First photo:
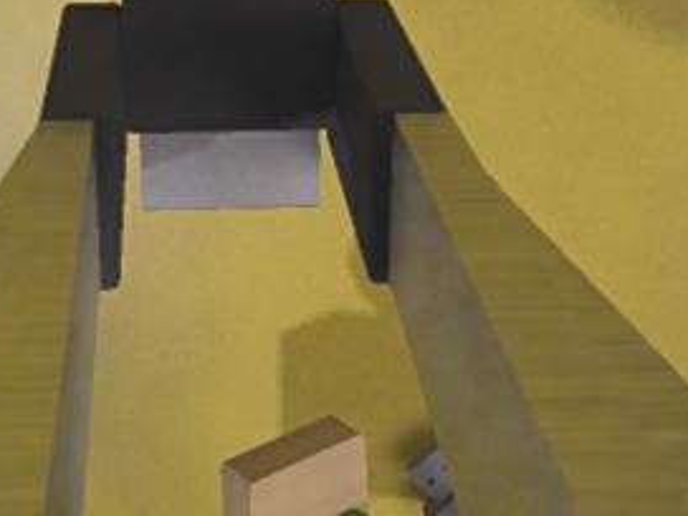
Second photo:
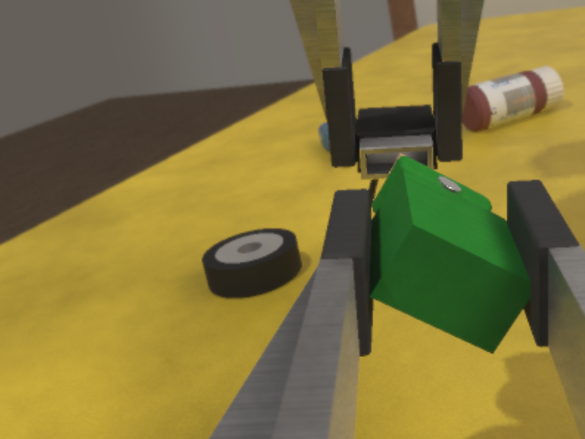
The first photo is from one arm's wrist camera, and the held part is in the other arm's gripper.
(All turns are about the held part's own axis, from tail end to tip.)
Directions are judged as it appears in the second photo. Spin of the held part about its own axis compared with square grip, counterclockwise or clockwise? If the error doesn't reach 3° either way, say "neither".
Clockwise
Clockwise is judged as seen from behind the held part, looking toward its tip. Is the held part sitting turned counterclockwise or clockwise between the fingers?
Clockwise
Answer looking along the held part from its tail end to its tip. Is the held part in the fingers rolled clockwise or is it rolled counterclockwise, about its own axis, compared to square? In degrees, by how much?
Clockwise, 32°
